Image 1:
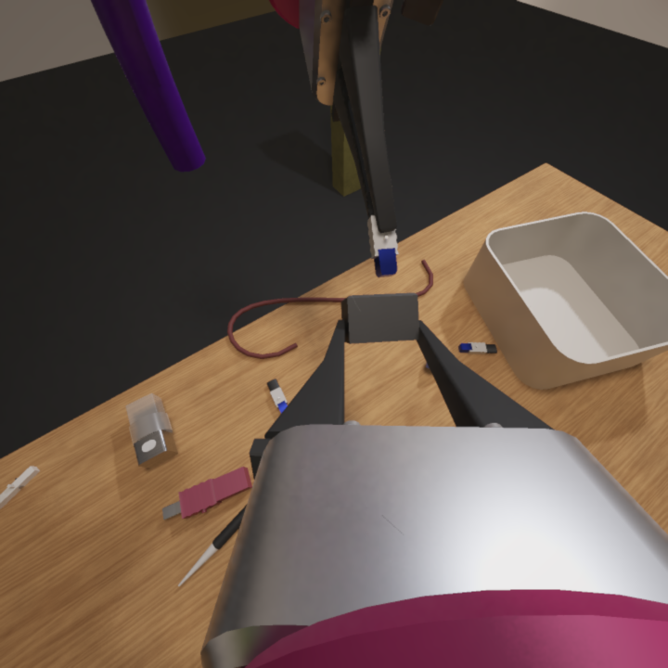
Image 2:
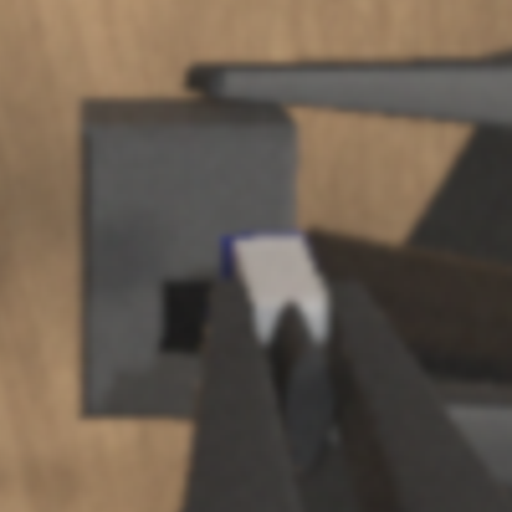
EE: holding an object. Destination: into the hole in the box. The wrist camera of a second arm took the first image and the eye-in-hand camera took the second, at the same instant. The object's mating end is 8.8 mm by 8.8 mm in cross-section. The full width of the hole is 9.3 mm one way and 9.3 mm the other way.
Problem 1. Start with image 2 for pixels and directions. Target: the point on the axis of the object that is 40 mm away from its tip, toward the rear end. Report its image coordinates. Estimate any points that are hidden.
(305, 404)

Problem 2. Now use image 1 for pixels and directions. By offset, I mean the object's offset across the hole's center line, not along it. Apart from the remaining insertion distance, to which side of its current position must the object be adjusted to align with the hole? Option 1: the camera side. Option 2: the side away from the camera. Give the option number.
2

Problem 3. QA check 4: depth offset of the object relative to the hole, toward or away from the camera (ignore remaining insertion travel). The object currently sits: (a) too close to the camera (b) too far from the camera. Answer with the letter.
a

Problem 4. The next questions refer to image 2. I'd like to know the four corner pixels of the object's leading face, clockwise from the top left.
(226, 238), (291, 234), (291, 295), (228, 298)

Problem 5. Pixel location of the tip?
(259, 266)

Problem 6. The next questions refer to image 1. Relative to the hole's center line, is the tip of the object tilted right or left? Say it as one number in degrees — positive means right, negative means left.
4

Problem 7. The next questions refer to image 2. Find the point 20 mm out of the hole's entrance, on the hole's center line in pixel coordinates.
(213, 367)

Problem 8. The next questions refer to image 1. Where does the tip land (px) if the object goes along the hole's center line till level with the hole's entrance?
(387, 294)

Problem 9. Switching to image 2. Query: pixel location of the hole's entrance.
(200, 316)

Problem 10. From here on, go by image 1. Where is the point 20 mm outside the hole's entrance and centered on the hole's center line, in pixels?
(367, 258)

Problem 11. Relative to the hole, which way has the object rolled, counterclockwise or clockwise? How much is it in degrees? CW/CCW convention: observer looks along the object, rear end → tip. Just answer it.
Counterclockwise, 3°

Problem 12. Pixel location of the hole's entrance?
(369, 296)

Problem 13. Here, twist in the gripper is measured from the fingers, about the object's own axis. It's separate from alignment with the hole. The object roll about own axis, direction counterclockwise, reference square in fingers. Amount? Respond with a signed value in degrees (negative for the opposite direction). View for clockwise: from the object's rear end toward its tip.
3

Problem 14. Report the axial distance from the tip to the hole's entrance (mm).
9.5 mm

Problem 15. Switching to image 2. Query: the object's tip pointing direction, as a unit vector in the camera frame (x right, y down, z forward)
[0.05, -0.35, 0.93]

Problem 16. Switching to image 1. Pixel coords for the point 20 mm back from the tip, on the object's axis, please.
(382, 236)

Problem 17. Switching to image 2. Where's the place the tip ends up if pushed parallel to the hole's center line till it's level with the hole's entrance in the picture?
(251, 247)

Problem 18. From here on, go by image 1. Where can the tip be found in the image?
(386, 276)

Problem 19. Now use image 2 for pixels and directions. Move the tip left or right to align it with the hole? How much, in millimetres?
Left, 8.1 mm

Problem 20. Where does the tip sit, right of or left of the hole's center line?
Right
